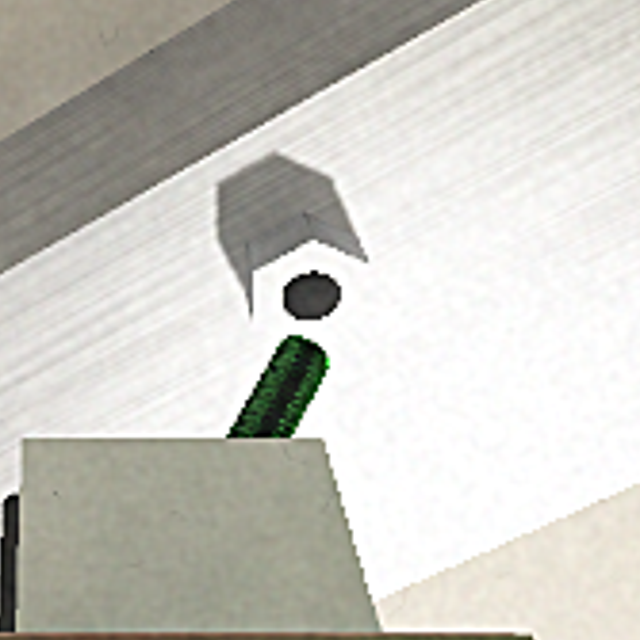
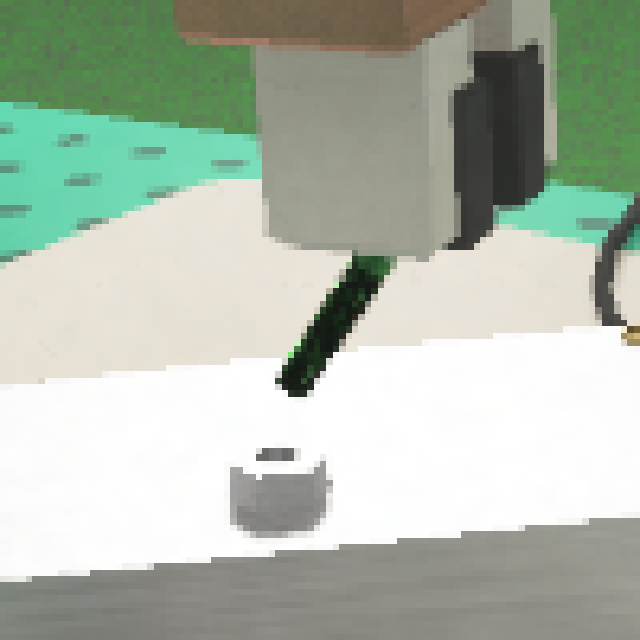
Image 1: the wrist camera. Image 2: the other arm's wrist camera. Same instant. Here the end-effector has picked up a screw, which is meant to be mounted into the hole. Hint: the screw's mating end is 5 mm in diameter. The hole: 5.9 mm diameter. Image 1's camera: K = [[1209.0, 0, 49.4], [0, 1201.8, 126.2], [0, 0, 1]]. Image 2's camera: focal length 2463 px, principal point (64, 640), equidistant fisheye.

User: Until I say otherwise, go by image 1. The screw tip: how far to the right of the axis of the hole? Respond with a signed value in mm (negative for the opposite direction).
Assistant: -2
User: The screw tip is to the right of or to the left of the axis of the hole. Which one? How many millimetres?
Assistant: Left, 2 mm
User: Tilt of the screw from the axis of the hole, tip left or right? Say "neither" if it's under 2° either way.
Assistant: Right
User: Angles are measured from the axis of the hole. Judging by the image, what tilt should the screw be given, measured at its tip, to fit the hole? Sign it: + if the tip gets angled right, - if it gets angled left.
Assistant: -34°
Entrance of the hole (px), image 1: (311, 296)
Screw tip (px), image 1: (305, 353)
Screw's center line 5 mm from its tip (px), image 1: (283, 393)
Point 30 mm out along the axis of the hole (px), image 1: (389, 525)
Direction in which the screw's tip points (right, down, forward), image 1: [0.51, -0.57, 0.64]
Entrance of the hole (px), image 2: (277, 455)
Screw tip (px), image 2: (290, 389)
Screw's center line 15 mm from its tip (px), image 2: (354, 290)
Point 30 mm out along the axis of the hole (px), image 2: (261, 222)
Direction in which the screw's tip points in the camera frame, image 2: [-0.47, 0.74, 0.47]
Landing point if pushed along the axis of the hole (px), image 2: (294, 457)
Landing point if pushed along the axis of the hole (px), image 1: (287, 297)
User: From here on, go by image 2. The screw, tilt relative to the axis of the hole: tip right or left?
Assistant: Left
